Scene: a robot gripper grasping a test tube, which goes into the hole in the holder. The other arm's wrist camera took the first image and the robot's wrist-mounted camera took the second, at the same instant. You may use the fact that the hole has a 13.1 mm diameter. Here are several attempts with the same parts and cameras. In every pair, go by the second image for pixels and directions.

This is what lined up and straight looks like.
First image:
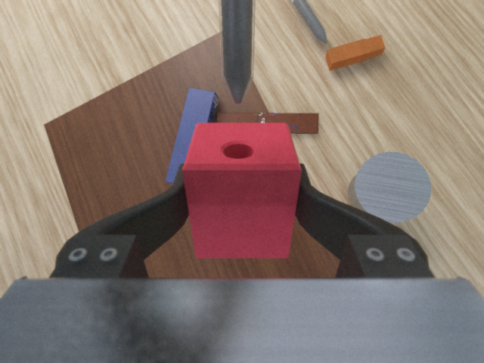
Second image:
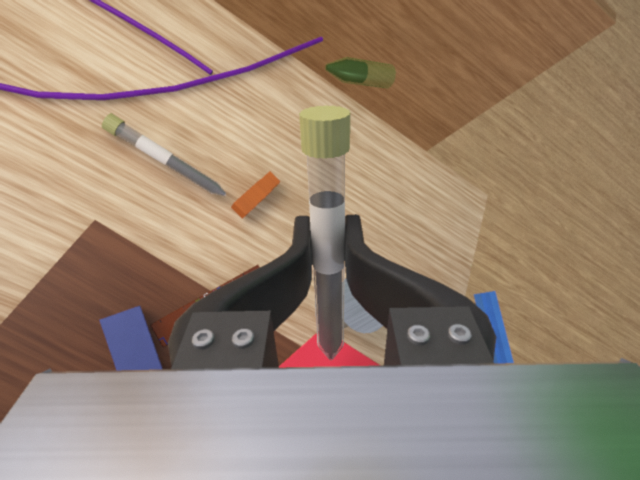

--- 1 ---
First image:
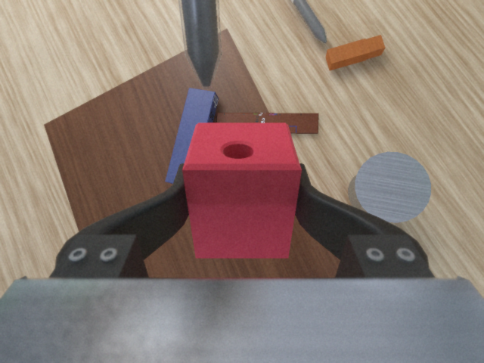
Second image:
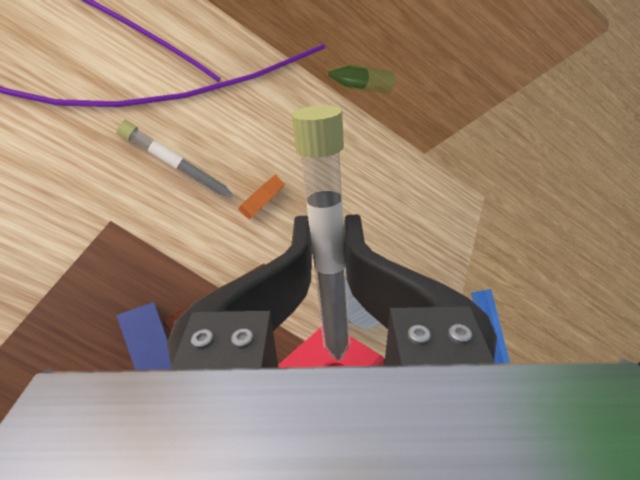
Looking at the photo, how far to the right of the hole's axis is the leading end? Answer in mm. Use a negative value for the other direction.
0.9

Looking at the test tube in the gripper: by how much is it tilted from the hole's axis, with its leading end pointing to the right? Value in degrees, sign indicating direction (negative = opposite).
3

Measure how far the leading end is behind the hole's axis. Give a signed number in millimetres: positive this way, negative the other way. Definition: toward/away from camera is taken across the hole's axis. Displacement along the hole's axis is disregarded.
-14.0

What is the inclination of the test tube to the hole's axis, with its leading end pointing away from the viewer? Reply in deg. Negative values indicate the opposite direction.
-1

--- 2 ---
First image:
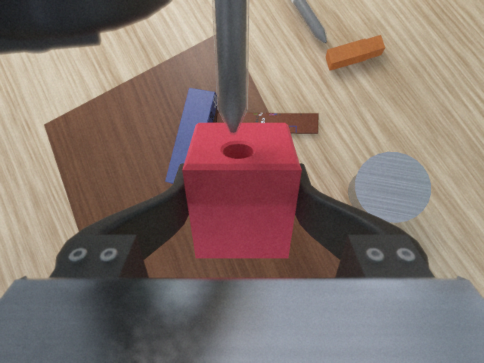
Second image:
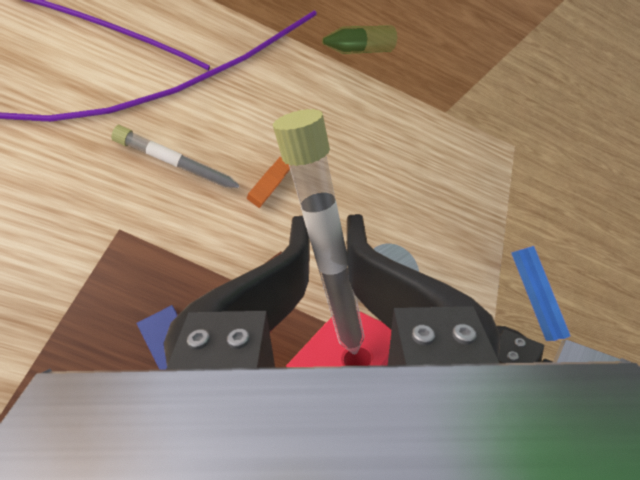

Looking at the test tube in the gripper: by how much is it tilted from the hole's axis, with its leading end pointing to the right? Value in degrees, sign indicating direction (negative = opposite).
0

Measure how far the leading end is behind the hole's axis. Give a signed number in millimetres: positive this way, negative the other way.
-2.4

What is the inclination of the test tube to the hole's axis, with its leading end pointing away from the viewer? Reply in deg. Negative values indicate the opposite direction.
0
